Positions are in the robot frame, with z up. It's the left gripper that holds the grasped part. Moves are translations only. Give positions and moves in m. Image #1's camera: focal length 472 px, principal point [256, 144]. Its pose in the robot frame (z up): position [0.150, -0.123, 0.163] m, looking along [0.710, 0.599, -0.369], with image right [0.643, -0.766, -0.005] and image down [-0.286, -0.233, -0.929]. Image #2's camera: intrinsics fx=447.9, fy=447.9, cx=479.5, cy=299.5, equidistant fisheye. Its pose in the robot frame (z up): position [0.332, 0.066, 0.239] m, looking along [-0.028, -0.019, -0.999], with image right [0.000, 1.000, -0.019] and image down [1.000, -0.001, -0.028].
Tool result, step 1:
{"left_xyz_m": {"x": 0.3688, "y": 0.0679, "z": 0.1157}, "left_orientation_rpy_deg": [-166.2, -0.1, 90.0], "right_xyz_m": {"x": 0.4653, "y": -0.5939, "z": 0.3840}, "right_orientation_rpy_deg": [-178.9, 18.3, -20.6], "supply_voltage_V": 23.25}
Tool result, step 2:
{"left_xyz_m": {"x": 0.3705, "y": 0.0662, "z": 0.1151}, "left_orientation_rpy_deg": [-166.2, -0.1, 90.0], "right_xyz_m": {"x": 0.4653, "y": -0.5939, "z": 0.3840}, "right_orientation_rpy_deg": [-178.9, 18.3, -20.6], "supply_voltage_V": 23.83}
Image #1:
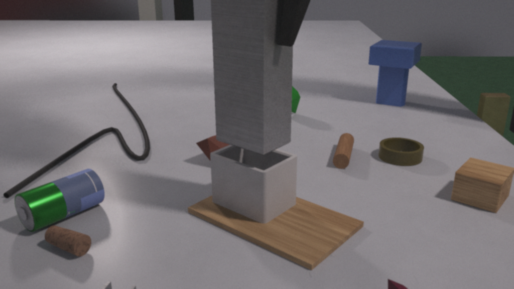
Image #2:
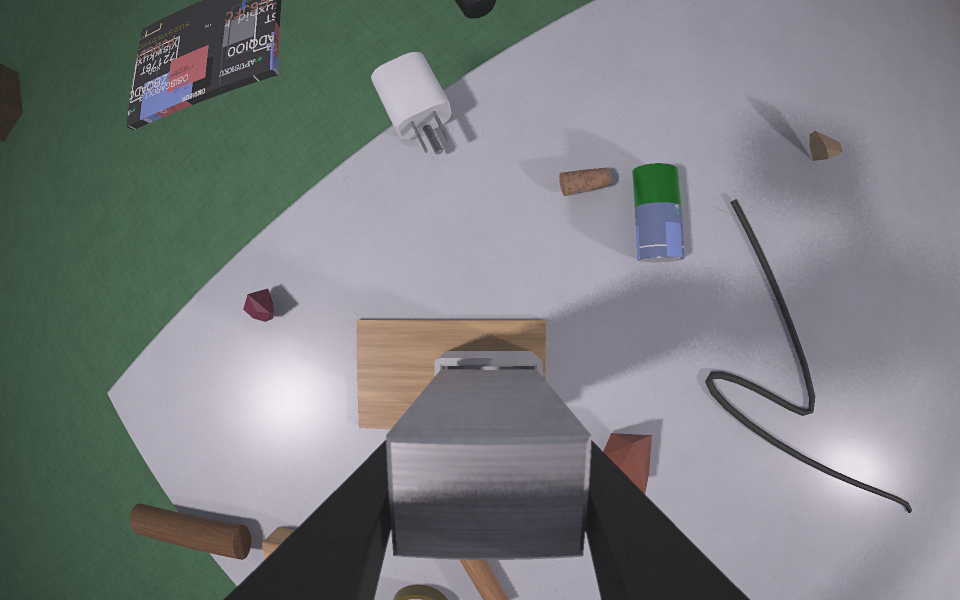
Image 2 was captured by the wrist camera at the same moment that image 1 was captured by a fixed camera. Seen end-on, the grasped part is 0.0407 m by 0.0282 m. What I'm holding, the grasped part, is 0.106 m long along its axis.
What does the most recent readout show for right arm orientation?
[-178.9, 18.3, -20.6]
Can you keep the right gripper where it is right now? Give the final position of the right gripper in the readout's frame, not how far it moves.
{"x": 0.4653, "y": -0.5939, "z": 0.3840}
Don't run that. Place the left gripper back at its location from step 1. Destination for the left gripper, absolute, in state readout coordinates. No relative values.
{"x": 0.3688, "y": 0.0679, "z": 0.1157}
